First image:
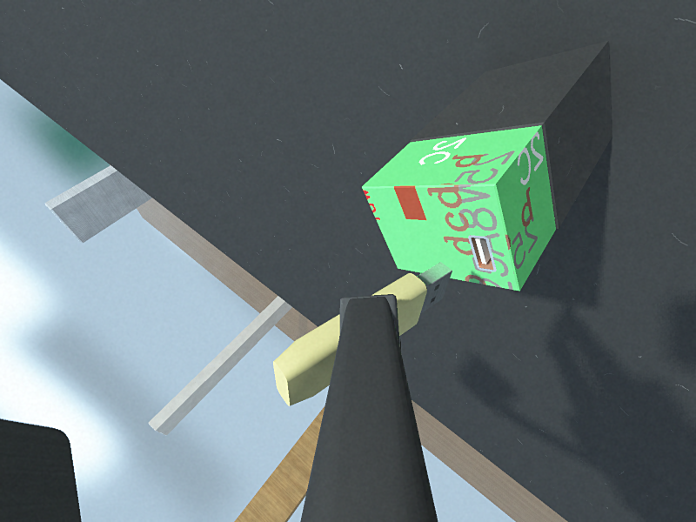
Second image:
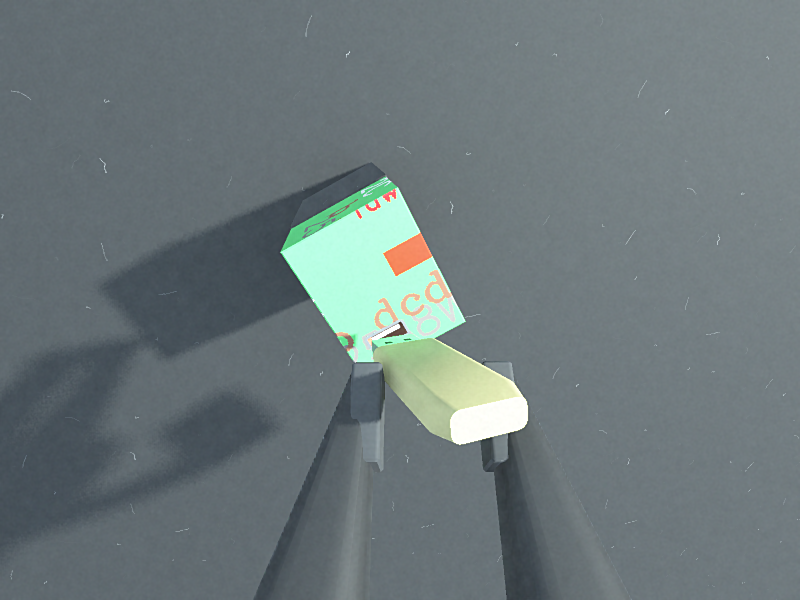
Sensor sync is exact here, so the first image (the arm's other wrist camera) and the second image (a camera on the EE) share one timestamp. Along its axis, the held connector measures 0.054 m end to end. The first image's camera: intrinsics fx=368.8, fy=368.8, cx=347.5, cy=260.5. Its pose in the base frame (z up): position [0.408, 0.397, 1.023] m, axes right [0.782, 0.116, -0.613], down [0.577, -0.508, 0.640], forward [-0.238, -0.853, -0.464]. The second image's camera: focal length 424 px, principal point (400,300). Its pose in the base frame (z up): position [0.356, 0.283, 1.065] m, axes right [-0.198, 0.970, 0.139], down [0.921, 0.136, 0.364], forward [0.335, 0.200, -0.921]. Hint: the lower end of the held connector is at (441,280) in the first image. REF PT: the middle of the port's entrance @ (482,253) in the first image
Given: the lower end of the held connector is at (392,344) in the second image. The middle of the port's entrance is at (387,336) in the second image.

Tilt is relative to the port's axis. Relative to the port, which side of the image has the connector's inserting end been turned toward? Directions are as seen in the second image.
Left

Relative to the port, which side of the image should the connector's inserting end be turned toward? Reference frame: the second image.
Right

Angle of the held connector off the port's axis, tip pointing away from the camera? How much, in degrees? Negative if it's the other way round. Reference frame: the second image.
11

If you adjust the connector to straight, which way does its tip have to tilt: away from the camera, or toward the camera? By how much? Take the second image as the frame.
Toward the camera, 11 degrees

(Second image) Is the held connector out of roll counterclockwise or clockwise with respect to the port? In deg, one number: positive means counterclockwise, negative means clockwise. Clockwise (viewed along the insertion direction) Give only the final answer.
-25

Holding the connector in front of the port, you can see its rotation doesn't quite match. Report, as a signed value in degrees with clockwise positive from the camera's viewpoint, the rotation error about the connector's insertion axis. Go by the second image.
+25 degrees

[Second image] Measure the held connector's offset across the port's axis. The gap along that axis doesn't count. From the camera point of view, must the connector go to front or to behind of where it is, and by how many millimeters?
To behind, 5.0 mm

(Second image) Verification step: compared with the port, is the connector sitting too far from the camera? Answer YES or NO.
NO
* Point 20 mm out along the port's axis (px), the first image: (450,299)
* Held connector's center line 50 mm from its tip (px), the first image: (296,375)
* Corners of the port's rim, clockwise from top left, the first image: (470,237), (485,238), (494,270), (479,267)
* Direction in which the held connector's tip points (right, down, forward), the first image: [0.78, -0.40, 0.49]
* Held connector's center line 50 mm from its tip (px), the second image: (478,411)
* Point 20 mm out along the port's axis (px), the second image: (395,368)
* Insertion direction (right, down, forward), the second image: [-0.14, -0.36, 0.92]
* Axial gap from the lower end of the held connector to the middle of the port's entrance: 15.6 mm
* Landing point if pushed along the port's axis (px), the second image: (386,321)
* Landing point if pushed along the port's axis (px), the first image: (466,246)
